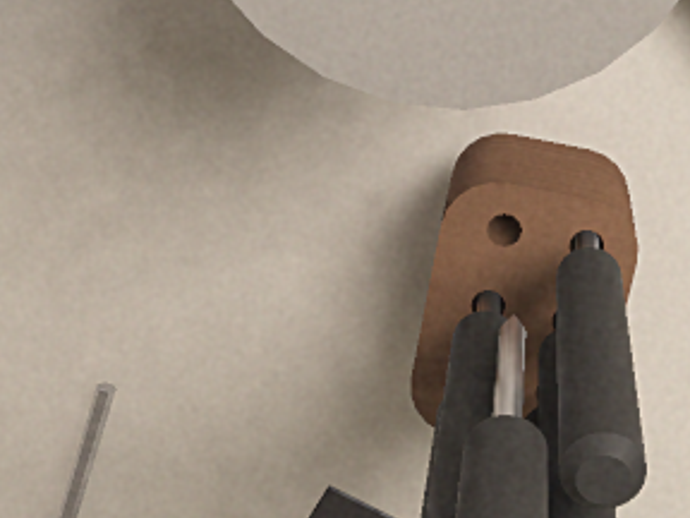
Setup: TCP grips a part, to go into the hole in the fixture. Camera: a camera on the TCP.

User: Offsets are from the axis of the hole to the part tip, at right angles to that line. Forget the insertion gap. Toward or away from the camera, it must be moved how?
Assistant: Toward the camera
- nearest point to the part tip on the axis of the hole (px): [499, 290]
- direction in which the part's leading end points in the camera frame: [-0.03, -0.33, 0.94]
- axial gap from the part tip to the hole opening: 26.0 mm
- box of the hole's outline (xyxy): [486, 214, 521, 246]
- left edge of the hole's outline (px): [486, 229]
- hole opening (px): [504, 230]
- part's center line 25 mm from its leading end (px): [508, 392]
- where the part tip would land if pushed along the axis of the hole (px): [516, 253]
